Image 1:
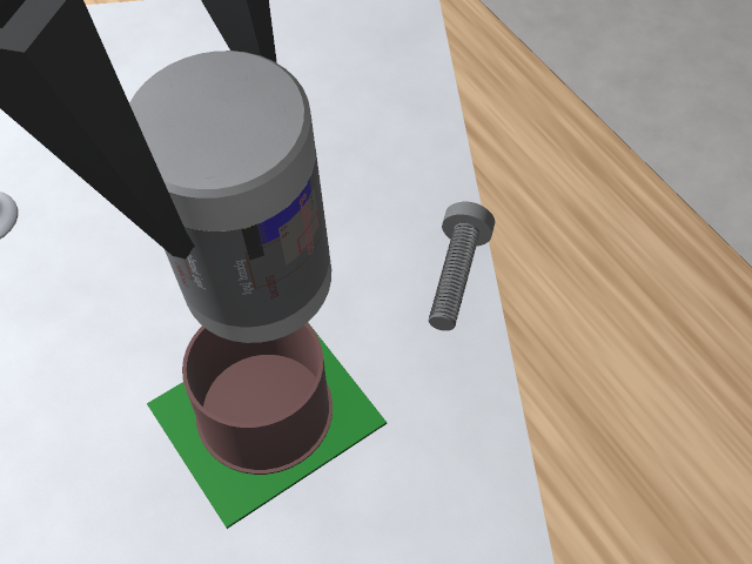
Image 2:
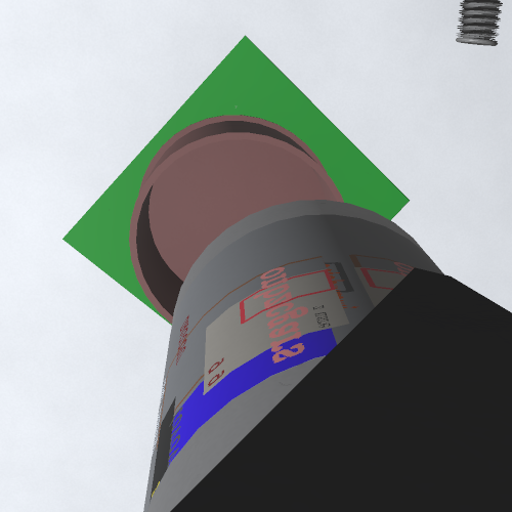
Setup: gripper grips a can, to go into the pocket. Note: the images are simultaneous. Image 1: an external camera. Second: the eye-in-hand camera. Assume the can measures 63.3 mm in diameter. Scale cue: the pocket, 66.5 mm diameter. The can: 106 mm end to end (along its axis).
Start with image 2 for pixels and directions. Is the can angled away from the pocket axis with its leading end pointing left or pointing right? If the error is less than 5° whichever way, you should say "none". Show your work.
Leading end at (314, 333)
10 mm back along its center line: (319, 350)
If it were straight, that would be at (319, 348)
The difference has a component of 0.4 px left
At about 4.56 px/mm, that's 0.4 / 4.56 = 0.1 mm
Its rear end leans asin(0.1 / 10) = 1° that way, so its leading end points right
So: none
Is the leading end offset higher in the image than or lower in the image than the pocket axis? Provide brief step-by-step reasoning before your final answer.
Leading end at (314, 333), pocket at (244, 245)
Gap along the axis ≈ 84.1 mm
Pushed straight in, it lands at (285, 253)
Its miss has a component of 10.0 px down in the image
Scale that way ≈ 3.03 px/mm
Offset = 10.0 / 3.03 = 3.3 mm
So: Lower
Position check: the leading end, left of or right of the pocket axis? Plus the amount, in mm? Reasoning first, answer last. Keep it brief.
Leading end at (314, 333), pocket at (244, 245)
Gap along the axis ≈ 84.1 mm
Pushed straight in, it lands at (285, 253)
Its miss has a component of 41.0 px right
Scale that way ≈ 3.12 px/mm
Offset = 41.0 / 3.12 = 13.1 mm
So: Right, 13.1 mm
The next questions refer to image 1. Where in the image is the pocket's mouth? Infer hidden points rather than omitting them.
(252, 363)
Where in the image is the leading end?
(257, 278)
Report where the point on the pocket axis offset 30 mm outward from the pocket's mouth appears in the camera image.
(245, 332)
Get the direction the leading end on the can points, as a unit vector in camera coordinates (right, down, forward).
[0.03, 0.51, 0.86]
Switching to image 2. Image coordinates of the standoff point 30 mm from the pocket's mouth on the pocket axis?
(247, 267)
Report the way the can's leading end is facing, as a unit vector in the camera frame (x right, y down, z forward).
[-0.20, -0.38, 0.90]
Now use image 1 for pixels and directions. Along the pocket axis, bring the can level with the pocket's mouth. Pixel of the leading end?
(277, 372)
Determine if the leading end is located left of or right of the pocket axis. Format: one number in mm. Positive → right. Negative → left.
10.7
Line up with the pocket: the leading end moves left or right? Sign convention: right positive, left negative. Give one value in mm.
-10.7
